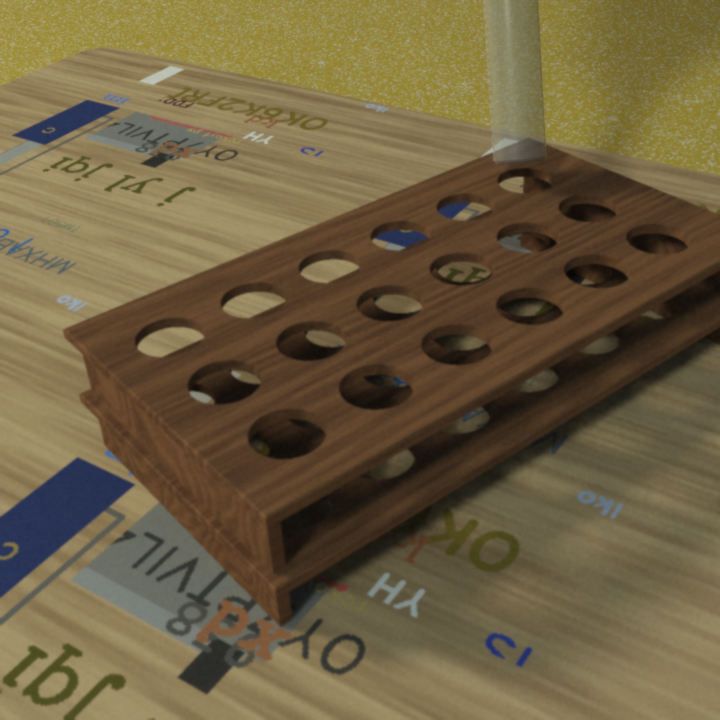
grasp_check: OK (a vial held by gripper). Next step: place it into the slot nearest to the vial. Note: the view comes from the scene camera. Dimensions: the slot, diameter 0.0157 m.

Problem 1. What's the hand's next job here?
Tilt the vial's top 6° to the right and 23° toward the viewer, pivoting on its lower end. Shift the vial 1.7 mm to the right and 2.2 mm away from the viewer. Then push it straight in.
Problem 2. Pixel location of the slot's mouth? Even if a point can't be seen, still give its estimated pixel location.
(525, 180)
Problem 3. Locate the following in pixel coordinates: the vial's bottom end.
(520, 162)
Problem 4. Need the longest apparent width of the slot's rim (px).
57
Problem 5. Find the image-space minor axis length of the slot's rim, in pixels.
25
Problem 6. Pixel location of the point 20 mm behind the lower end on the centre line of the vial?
(515, 87)
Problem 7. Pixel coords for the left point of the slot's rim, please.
(497, 179)
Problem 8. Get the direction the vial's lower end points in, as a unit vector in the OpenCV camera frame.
[0.09, 0.97, 0.21]
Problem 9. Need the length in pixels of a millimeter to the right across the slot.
3.6
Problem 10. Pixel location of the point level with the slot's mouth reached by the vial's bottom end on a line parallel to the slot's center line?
(519, 183)
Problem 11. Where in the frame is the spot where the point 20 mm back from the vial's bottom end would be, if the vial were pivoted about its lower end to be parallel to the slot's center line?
(523, 92)
